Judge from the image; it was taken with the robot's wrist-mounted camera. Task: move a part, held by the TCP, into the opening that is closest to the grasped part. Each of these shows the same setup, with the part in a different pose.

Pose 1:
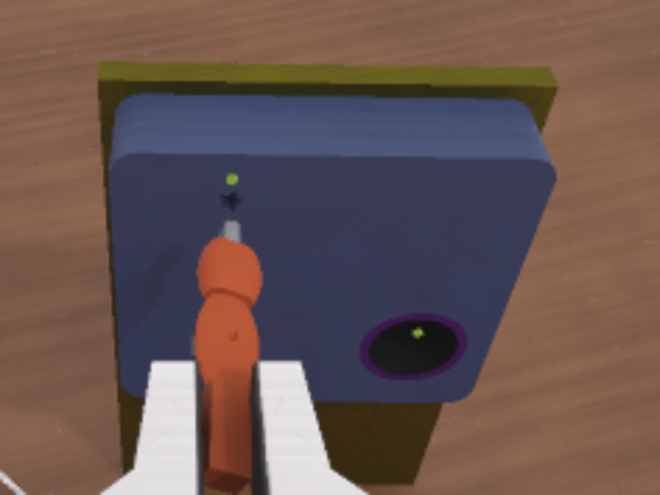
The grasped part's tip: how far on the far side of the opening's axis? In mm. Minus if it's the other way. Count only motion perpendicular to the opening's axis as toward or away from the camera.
-3.0

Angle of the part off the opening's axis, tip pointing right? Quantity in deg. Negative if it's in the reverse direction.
+3

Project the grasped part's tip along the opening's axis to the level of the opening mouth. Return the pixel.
(229, 188)

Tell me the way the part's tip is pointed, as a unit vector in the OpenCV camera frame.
[0.07, -0.71, 0.70]

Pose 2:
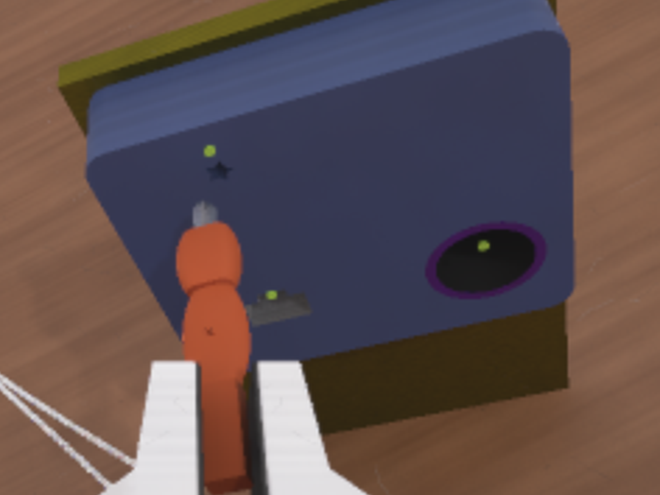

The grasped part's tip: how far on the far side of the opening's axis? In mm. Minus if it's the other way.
+2.4

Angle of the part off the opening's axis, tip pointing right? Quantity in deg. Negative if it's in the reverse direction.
-1

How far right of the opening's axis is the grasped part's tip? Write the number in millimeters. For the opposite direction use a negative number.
-3.0

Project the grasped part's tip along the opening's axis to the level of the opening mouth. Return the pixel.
(202, 183)

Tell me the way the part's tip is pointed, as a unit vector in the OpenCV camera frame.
[-0.04, -0.79, 0.61]

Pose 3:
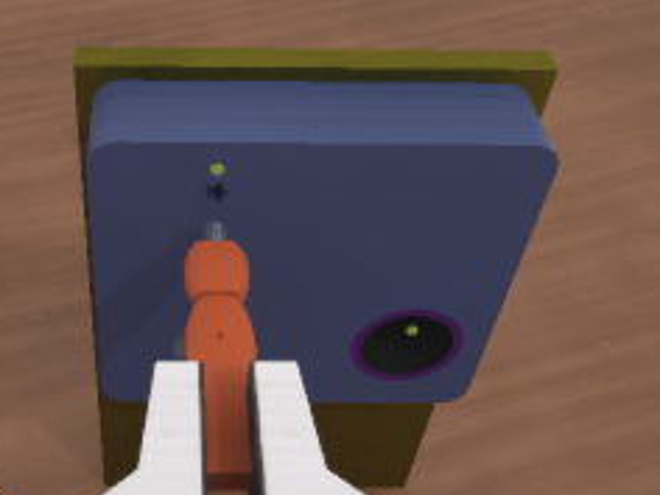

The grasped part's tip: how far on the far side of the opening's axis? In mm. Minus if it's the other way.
+4.0

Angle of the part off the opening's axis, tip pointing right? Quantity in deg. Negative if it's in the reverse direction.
0

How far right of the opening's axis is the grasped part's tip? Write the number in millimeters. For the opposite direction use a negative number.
-0.6

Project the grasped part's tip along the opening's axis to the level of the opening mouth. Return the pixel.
(213, 210)

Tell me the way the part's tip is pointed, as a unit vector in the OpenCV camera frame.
[0.00, -0.71, 0.70]

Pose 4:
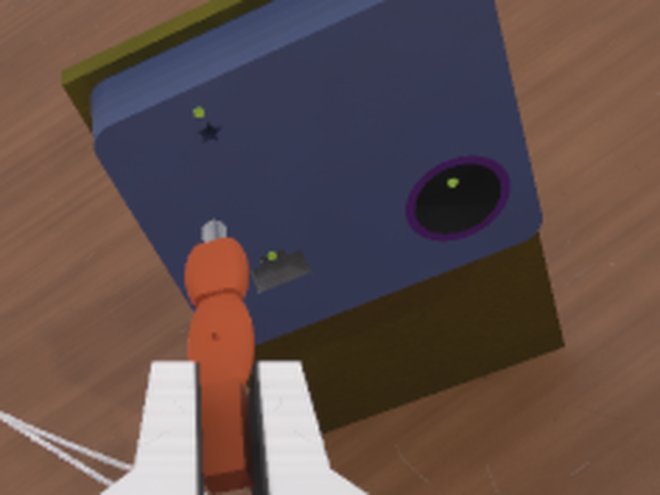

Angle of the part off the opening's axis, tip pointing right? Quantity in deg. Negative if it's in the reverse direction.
+7

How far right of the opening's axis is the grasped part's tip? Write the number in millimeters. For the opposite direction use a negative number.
-3.1

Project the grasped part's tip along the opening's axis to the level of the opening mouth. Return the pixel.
(194, 136)

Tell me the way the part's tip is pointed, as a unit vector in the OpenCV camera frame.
[0.00, -0.71, 0.70]

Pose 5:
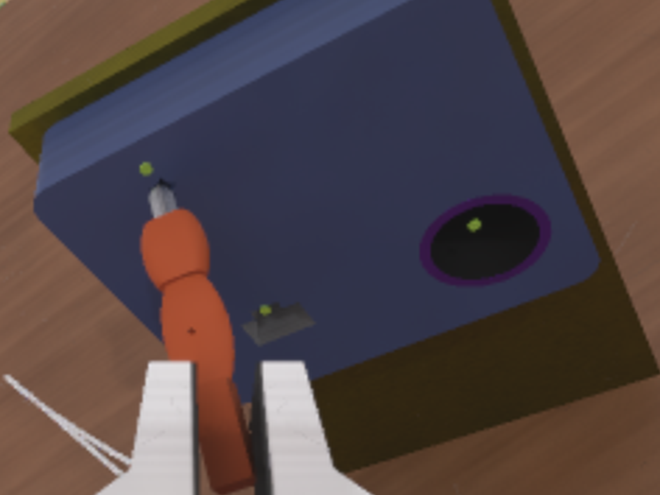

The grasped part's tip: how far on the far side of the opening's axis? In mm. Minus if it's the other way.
-1.6

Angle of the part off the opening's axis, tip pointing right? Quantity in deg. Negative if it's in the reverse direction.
-13

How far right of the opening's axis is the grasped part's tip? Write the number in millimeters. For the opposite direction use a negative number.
-0.8

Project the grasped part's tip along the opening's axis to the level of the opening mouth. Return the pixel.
(159, 181)

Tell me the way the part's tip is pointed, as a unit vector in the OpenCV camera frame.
[-0.22, -0.84, 0.49]
